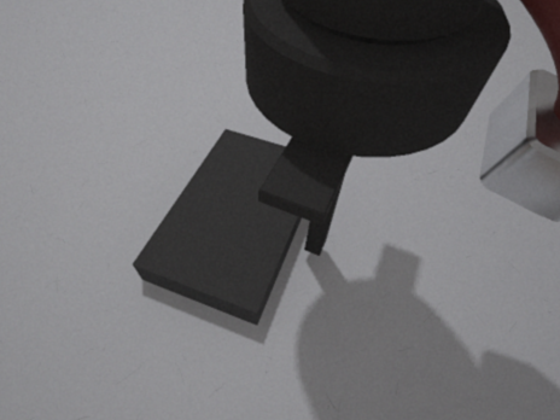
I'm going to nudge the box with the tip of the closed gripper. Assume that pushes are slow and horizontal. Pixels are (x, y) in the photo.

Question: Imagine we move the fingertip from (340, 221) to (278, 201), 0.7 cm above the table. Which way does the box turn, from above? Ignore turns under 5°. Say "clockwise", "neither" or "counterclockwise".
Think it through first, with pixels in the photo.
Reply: In the photo, it goes mostly left.
The center of mass is at (239, 213).
The push's line passes above the center of mass.
Pushing left, above the center of mass, turns it counterclockwise.
Answer: counterclockwise
